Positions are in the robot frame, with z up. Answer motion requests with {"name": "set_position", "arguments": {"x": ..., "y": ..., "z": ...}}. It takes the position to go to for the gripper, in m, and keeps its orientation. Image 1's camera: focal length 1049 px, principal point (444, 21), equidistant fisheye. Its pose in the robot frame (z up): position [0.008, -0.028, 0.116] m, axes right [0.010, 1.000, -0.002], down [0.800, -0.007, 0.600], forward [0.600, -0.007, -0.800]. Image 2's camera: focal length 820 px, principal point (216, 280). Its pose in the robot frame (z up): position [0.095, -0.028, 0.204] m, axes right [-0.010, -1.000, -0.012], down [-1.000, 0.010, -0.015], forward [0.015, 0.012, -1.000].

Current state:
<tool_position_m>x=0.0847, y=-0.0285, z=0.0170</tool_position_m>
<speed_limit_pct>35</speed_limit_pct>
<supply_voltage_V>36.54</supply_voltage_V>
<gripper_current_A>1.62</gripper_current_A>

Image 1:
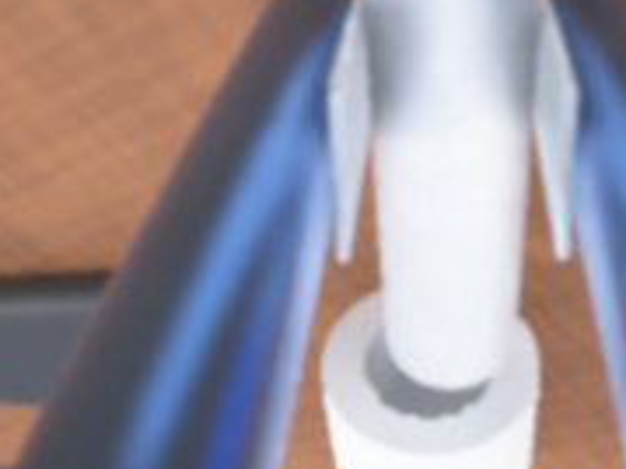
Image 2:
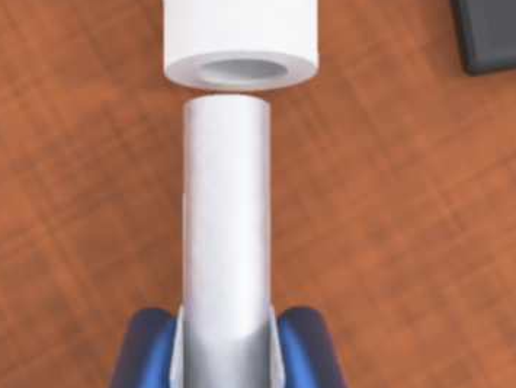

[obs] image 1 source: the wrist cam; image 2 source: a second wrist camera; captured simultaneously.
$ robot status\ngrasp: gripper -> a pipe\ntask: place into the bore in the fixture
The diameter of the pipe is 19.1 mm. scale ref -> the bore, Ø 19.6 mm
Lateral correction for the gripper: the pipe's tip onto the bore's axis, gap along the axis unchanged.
{"name": "set_position", "arguments": {"x": 0.0847, "y": -0.0317, "z": 0.0171}}
